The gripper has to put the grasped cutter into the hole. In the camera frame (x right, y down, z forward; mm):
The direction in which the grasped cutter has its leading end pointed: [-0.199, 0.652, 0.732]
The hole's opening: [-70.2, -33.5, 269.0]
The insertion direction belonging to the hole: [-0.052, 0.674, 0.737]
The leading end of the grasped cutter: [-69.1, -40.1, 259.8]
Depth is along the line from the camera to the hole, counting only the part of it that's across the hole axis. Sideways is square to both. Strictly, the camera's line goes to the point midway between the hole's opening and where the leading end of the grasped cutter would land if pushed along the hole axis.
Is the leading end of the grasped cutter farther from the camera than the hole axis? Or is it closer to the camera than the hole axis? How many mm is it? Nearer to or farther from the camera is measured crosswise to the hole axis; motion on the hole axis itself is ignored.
closer, 1.4 mm

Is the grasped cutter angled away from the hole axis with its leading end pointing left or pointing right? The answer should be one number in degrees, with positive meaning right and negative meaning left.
-8

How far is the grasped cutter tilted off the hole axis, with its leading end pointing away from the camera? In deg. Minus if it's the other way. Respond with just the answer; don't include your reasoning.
3
